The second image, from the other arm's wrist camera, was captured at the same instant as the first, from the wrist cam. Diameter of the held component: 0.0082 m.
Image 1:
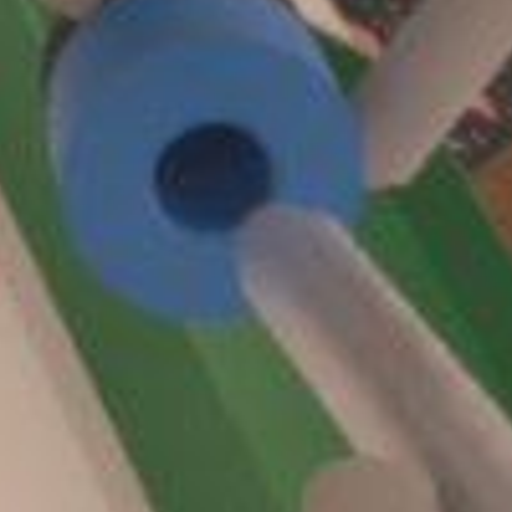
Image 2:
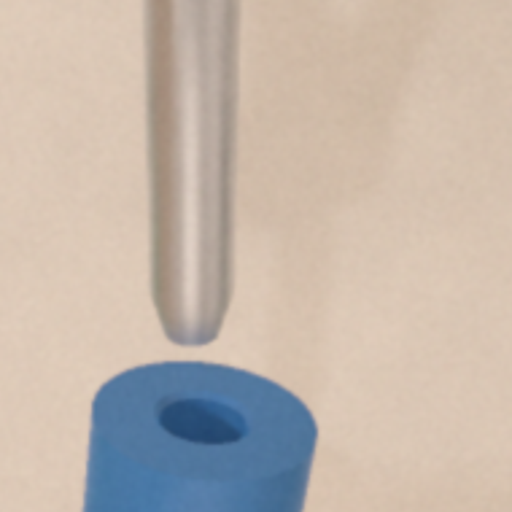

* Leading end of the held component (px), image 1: (274, 238)
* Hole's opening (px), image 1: (213, 181)
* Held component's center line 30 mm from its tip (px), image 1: (423, 426)
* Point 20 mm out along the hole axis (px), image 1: (250, 292)
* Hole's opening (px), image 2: (203, 416)
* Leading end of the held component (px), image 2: (191, 330)
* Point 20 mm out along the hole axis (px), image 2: (228, 237)
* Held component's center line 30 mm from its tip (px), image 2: (191, 32)
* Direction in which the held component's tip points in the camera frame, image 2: [0.07, 0.81, 0.58]
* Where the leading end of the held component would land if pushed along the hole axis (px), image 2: (179, 423)
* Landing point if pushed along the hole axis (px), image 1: (253, 182)
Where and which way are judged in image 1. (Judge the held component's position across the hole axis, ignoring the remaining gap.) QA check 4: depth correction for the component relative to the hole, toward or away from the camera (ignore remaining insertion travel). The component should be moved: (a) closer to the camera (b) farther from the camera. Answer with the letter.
a
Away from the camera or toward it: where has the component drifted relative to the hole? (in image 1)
Away from it
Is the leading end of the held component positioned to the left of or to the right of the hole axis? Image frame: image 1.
Right
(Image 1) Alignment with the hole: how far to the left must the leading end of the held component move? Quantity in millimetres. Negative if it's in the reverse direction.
2.8
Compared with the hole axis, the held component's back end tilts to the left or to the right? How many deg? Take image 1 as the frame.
Right, 9°
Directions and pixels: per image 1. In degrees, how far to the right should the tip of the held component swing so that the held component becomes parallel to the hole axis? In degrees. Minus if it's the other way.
9
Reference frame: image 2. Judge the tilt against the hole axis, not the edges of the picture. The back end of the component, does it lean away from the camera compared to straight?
No
